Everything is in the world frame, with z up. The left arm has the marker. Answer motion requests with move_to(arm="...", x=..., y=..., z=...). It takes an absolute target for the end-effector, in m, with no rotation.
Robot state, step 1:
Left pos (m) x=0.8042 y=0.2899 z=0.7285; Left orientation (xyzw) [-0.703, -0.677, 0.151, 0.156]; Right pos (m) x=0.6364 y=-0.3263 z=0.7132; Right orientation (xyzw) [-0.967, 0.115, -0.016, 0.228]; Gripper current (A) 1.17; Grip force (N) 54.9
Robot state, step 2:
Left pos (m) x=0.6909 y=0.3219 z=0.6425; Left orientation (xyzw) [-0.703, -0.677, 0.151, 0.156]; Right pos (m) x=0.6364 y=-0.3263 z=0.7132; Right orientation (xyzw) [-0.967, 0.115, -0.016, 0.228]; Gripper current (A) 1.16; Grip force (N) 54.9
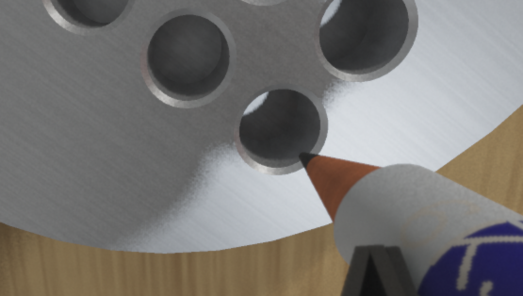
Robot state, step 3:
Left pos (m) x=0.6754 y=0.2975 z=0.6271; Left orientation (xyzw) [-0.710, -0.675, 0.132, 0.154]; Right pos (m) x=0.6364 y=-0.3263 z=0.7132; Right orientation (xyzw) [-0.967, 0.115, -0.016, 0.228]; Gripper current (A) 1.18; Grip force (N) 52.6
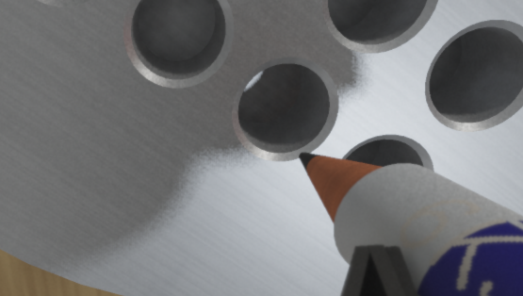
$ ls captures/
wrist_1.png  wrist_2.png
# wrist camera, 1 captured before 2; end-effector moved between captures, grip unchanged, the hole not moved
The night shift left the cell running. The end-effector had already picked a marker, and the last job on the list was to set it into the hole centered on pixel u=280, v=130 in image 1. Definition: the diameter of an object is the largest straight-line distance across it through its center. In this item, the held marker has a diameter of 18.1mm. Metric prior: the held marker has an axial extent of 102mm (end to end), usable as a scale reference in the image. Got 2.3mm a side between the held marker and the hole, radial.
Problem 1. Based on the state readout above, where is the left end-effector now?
x=0.6754 y=0.2975 z=0.6271
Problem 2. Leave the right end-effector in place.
move_to(arm="right", x=0.6364, y=-0.3263, z=0.7132)
